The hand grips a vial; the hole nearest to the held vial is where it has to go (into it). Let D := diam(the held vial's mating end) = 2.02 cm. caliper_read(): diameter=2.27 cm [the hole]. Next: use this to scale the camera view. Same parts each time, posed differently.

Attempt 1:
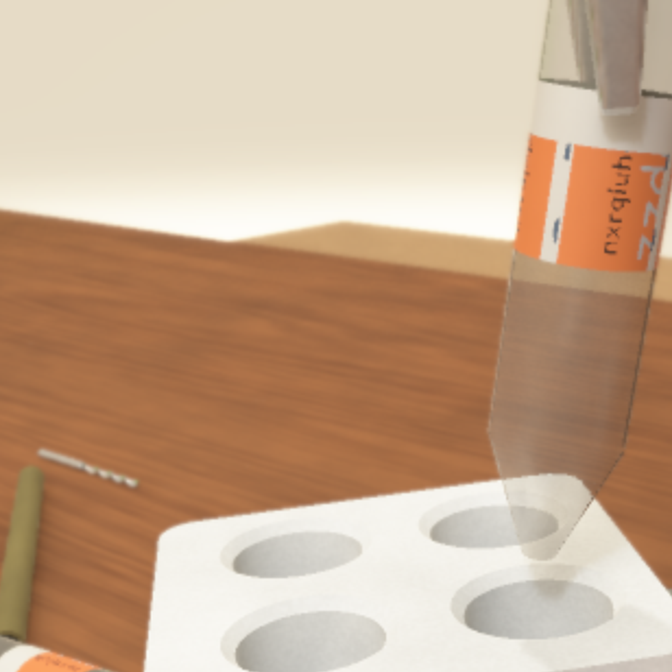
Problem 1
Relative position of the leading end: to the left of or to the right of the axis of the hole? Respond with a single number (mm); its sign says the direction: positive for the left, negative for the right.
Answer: -0.6
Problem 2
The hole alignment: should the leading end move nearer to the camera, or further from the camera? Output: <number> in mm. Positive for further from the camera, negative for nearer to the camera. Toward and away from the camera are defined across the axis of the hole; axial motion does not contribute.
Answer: -0.7
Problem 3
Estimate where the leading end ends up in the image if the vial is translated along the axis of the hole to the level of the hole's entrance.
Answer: (541, 597)
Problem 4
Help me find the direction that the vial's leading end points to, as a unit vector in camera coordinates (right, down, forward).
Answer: [-0.12, 0.94, 0.32]
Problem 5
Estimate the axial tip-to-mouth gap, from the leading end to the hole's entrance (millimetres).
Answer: 7.2 mm

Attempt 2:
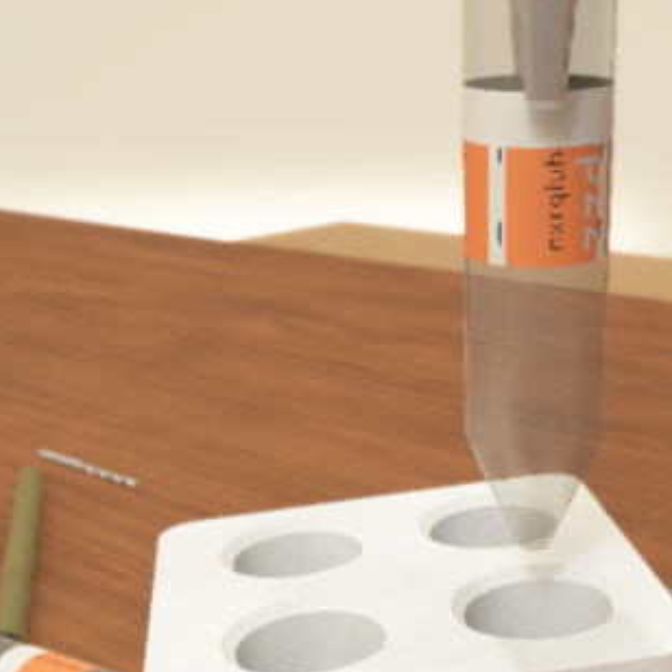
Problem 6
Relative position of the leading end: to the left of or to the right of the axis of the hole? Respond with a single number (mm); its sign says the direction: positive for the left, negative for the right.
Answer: +0.1
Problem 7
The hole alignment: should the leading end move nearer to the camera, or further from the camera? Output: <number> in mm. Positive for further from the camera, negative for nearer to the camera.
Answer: -3.4
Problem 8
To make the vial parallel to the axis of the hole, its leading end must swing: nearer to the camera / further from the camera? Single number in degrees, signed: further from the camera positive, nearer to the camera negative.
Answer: -3
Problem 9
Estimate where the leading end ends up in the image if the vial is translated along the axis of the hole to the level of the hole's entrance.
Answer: (536, 589)
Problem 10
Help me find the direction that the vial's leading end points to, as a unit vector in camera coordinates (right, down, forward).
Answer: [0.02, 0.93, 0.37]
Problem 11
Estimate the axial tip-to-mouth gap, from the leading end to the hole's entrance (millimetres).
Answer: 7.8 mm

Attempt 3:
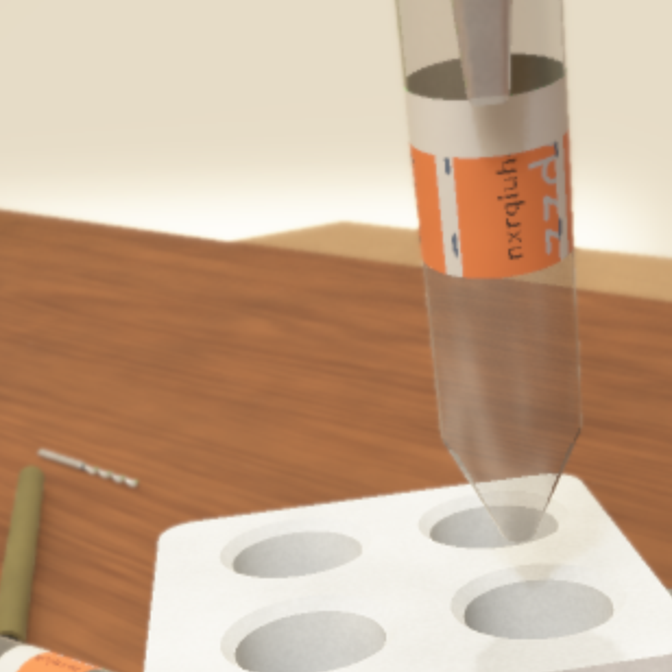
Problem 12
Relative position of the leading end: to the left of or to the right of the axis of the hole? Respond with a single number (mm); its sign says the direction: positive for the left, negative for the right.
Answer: +2.0
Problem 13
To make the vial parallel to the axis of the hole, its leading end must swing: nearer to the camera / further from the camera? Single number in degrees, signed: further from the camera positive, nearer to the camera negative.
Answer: -12
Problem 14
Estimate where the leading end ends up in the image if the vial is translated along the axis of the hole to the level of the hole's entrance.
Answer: (524, 600)
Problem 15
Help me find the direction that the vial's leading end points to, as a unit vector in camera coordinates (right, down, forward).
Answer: [0.10, 0.86, 0.50]
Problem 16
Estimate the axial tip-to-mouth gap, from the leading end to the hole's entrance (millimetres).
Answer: 11.2 mm

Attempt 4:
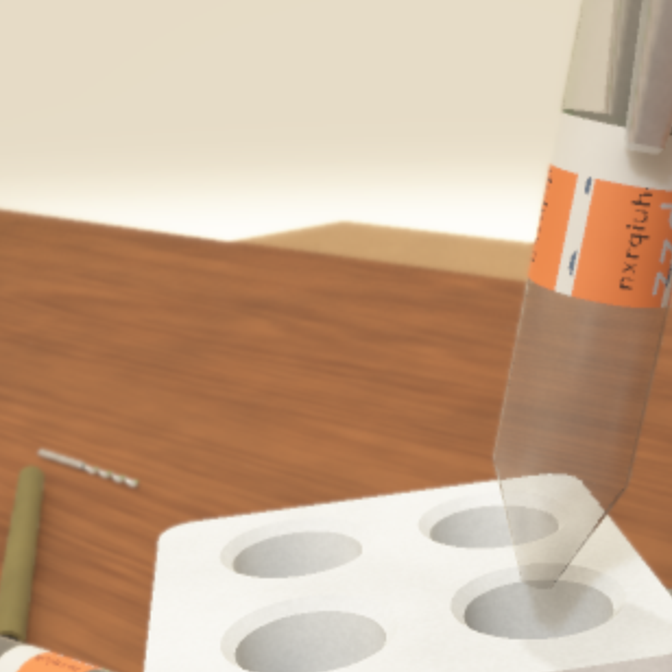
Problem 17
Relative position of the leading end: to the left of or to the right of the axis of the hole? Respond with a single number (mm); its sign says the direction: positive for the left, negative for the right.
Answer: -0.1
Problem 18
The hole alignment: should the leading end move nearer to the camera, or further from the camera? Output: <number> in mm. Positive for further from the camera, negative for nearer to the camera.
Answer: +0.6
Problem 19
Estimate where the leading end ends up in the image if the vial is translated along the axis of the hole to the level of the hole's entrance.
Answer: (538, 601)
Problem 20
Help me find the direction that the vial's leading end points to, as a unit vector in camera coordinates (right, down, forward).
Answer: [-0.16, 0.93, 0.32]
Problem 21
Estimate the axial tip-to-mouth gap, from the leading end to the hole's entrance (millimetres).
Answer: 3.3 mm

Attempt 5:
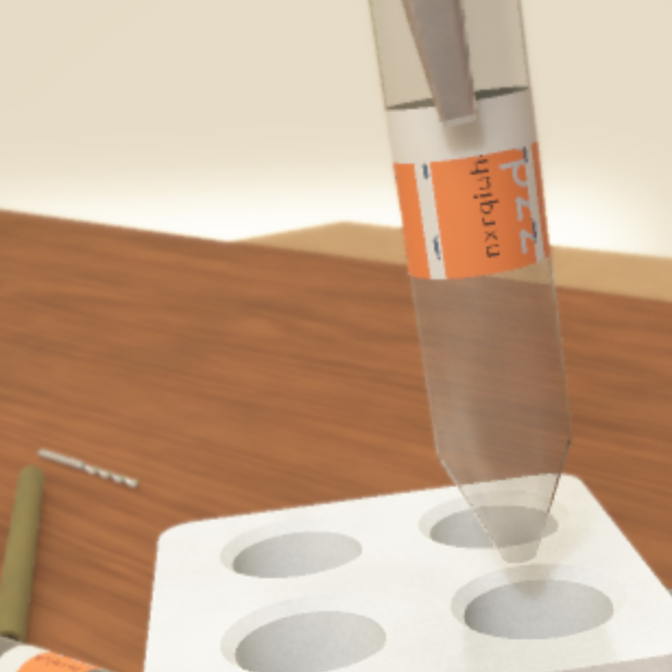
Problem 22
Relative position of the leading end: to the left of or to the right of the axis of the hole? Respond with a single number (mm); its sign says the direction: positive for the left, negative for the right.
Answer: +2.2
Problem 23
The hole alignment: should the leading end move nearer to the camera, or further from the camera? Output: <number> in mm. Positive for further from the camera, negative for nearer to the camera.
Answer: -2.1
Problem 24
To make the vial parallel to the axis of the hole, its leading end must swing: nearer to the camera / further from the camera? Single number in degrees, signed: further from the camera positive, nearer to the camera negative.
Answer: 0
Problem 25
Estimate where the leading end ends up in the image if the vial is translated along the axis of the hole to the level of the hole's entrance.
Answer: (522, 594)
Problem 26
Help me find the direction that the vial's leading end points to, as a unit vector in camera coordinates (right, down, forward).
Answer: [0.15, 0.94, 0.30]
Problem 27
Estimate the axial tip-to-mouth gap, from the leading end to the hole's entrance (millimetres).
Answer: 6.3 mm

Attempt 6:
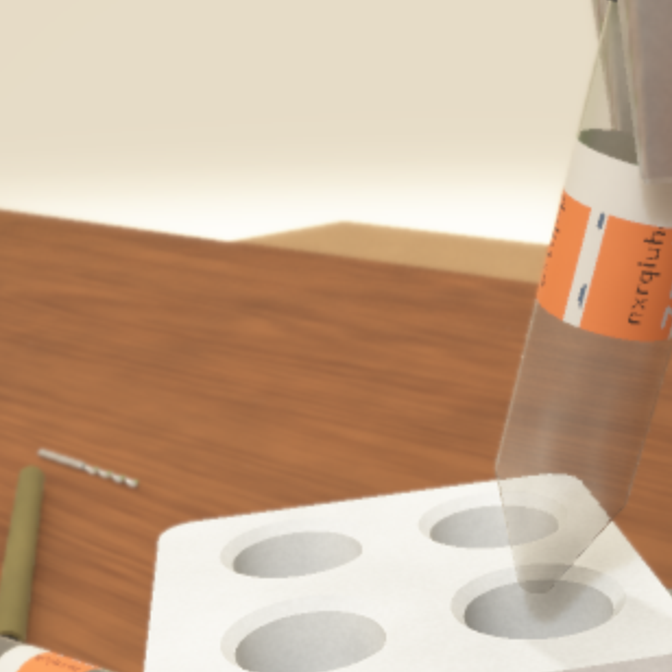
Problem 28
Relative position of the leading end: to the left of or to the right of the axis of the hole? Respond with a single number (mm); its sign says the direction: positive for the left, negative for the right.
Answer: +0.4
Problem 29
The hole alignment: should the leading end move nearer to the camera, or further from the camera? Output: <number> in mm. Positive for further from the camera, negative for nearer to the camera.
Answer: -3.4
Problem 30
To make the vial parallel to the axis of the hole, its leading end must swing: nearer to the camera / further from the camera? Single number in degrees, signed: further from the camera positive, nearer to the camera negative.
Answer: -7
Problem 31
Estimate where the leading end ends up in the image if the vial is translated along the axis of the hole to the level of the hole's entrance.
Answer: (533, 590)
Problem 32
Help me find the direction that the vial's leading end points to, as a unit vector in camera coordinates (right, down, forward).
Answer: [-0.19, 0.88, 0.43]
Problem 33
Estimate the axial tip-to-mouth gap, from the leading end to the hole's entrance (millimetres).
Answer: 0.9 mm

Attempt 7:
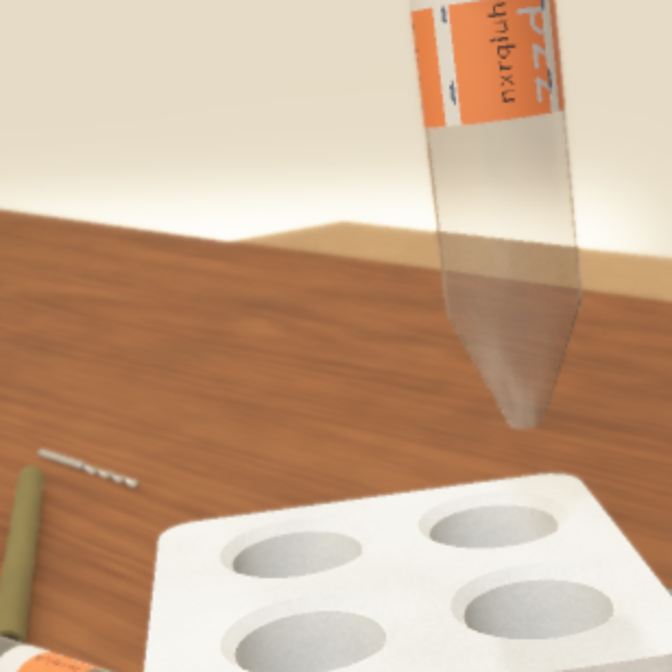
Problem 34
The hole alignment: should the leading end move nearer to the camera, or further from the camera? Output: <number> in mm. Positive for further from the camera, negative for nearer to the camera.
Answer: -8.6
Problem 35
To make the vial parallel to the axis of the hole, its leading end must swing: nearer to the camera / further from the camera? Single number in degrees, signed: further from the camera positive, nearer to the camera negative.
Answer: +3
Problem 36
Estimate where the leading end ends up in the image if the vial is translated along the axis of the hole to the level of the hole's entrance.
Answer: (537, 575)
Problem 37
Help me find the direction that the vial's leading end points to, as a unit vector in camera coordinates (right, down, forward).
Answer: [0.12, 0.96, 0.27]
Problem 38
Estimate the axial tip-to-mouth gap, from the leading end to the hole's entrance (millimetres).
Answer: 25.2 mm
